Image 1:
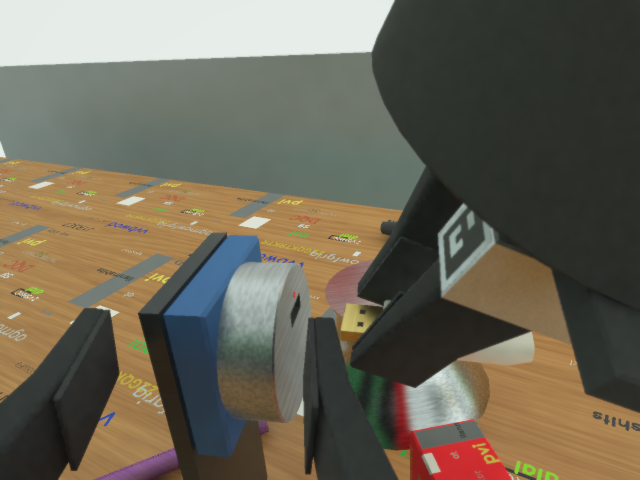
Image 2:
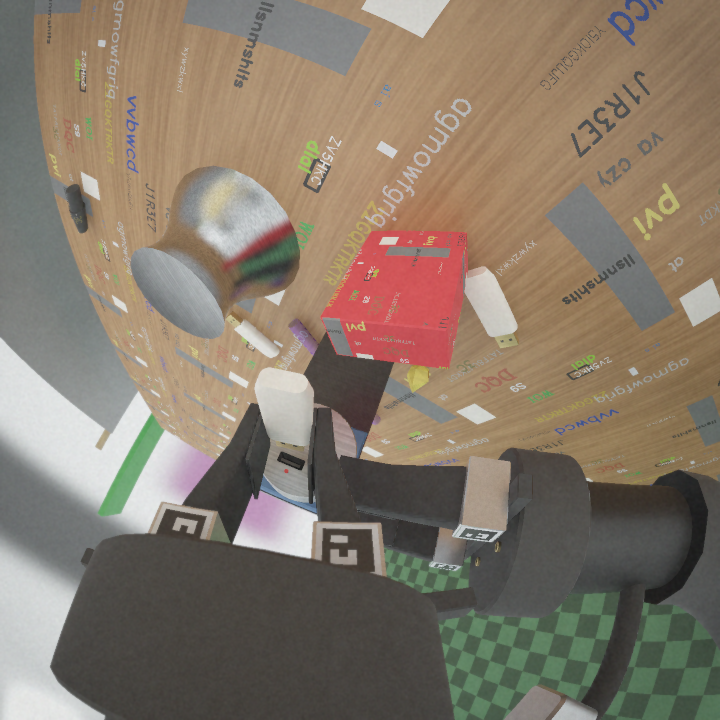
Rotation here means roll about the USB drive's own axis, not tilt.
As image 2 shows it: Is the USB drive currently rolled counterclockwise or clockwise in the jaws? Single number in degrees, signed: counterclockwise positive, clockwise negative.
-8

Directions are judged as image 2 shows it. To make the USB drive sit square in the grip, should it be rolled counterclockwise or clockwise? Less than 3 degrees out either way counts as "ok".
Counterclockwise

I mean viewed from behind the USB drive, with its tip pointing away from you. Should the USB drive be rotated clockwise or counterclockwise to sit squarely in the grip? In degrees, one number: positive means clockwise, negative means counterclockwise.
-8
